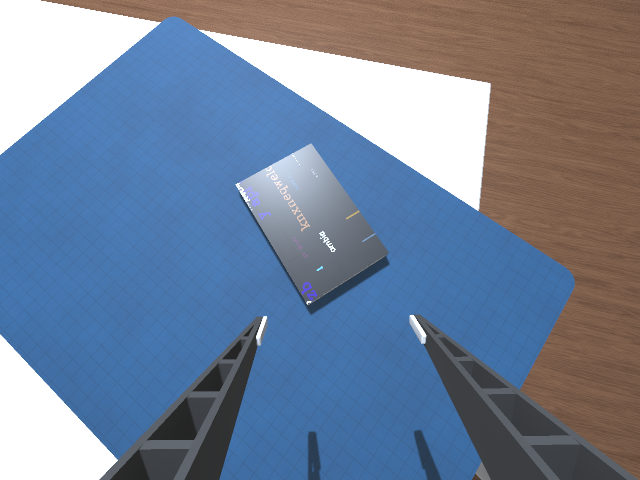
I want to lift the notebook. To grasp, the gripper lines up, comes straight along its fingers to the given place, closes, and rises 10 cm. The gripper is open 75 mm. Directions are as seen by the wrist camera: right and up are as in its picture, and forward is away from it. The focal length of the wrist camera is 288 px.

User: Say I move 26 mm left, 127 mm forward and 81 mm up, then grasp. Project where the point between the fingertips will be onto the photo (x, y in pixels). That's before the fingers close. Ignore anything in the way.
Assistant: [303, 199]

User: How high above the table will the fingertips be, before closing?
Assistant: 8 mm

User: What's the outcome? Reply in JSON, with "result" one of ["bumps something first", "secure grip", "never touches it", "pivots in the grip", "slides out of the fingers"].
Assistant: {"result": "bumps something first"}

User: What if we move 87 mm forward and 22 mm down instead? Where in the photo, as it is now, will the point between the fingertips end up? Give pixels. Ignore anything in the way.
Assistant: [331, 317]

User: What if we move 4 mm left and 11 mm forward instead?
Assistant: [330, 314]
